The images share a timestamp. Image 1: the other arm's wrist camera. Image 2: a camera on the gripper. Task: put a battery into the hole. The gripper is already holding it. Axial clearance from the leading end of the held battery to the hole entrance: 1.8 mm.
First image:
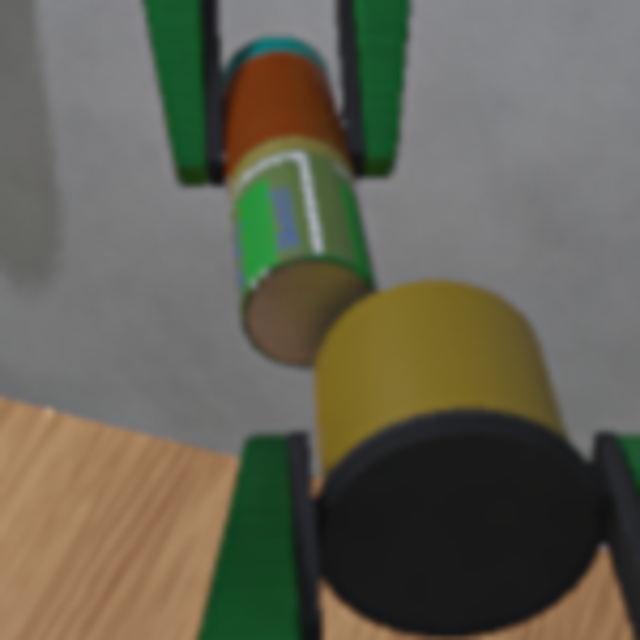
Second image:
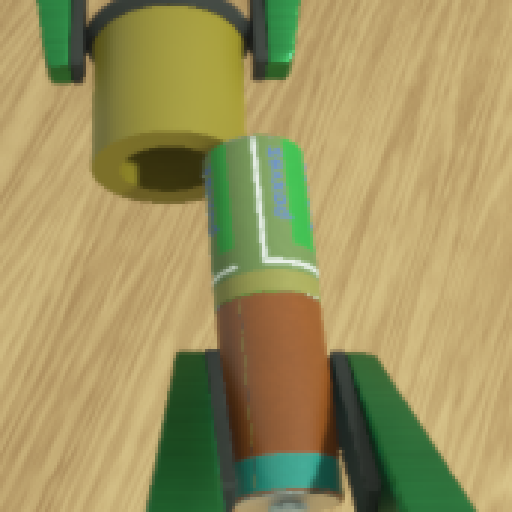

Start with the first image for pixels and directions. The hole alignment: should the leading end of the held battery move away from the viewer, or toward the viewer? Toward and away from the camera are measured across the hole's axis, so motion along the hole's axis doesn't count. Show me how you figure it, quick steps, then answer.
The first image: leading end at (311, 314), hole at (428, 376)
The second image: leading end at (253, 159), hole at (169, 170)
Let g be the gap along the axis, d the offset away from the first image's camera, and s the offset to the right in the first image
s ≈ -10.8 mm
In the first image it looks 8.2 mm out along the axis: 0.6 g - 0.8 d - 0.04 s = 8.2
In the second image it looks -1.4 mm out along the axis: 0.88 g + 0.46 d - 0.08 s = -1.4
Solving: g = 1.8 mm, d = -8.4 mm
So: Away
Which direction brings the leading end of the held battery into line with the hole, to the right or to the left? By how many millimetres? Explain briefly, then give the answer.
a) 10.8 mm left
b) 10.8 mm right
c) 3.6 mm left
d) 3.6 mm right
Leading end at (311, 314), hole at (428, 376)
Gap along the axis ≈ 1.8 mm
Pushed straight in, it lands at (312, 324)
Its miss has a component of 107.8 px to the left
Scale that way ≈ 9.95 px/mm
Offset = 107.8 / 9.95 = 10.8 mm
So: b
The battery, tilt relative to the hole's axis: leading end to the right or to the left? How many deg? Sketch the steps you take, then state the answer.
Leading end at (311, 314)
50 mm back along its center line: (275, 85)
If it were straight, that would be at (292, 96)
The difference has a component of 14.7 px to the left
At about 7.89 px/mm, that's 14.7 / 7.89 = 1.9 mm
Its tail end leans asin(1.9 / 50) = 2° that way, so its leading end points to the right
So: Right, 2 degrees
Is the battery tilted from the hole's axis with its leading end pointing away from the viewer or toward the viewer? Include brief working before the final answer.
Leading end at (311, 314)
50 mm back along its center line: (275, 85)
If it were straight, that would be at (292, 96)
The difference has a component of 13.6 px toward the viewer
At about 7.15 px/mm, that's 13.6 / 7.15 = 1.9 mm
Its tail end leans asin(1.9 / 50) = 2° that way, so its leading end points away from the viewer
So: Away
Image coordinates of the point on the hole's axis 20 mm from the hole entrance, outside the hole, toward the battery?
(408, 272)
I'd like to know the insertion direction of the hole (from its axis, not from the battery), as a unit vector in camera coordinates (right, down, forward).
[0.00, 0.55, -0.84]
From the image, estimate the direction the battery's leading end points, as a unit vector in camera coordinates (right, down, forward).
[0.04, 0.57, -0.82]
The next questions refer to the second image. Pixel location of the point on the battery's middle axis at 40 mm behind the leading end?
(279, 427)
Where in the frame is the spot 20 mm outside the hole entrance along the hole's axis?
(170, 292)
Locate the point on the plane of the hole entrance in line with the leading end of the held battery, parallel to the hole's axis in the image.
(252, 148)
